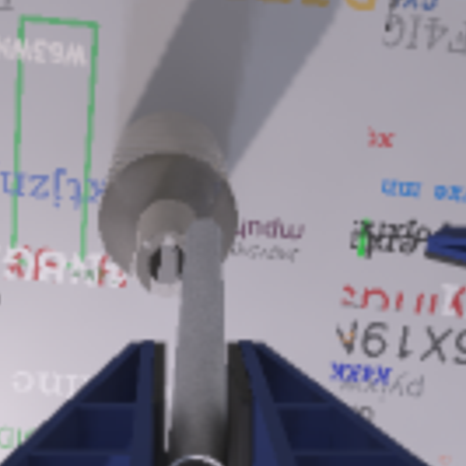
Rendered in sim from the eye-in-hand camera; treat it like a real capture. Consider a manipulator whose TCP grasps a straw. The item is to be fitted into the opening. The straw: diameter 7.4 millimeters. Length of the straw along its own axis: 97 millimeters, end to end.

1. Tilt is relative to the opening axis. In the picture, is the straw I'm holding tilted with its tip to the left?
No
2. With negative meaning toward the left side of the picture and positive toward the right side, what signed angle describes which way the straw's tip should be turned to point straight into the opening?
-3°
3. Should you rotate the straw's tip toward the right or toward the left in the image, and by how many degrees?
Toward the left, 3°
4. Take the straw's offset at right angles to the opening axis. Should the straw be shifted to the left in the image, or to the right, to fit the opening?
It should be shifted to the left.
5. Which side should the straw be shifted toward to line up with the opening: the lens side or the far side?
the far side
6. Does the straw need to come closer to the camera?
No.
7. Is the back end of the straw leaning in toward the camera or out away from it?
away
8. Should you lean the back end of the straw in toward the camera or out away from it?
toward
